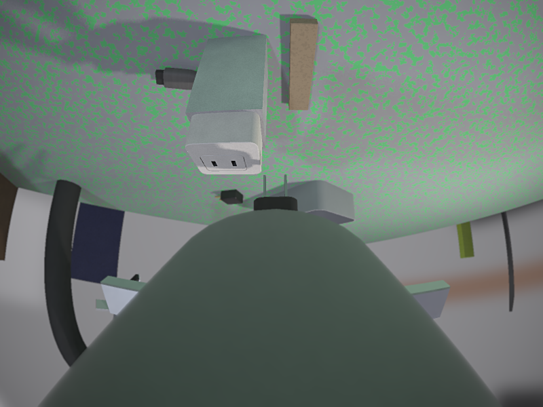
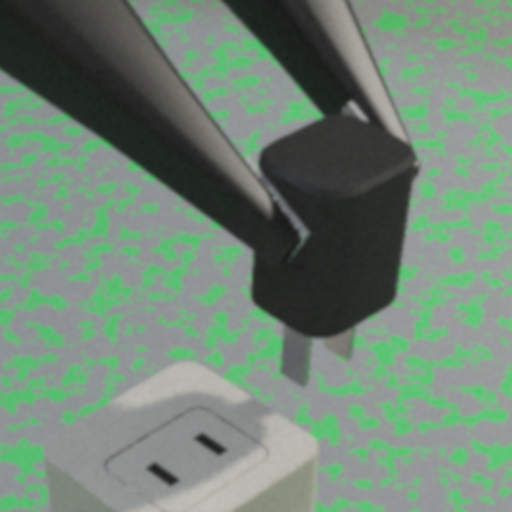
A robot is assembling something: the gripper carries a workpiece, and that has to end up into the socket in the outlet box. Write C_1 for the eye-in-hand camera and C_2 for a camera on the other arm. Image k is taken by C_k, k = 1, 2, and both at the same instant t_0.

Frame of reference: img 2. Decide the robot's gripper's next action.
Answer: Swing the workpiece's tail end 2° left, pivoting on its tip. Move the workpiece 25.0 mm left and 20.1 mm closer to the camera. Then slide it straight in.
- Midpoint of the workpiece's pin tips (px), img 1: (275, 176)
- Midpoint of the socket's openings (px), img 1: (224, 163)
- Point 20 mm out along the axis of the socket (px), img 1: (221, 193)
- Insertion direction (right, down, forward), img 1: [0.02, -0.95, 0.32]
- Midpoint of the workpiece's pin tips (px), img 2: (316, 367)
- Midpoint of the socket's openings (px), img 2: (187, 459)
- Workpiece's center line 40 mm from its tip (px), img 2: (334, 188)
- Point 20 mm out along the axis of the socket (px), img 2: (185, 376)
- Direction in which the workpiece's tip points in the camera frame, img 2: [0.00, 0.69, 0.72]
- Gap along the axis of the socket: 7.1 mm
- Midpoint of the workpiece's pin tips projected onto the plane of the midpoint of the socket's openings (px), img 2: (314, 395)
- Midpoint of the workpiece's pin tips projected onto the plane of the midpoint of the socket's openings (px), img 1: (275, 166)
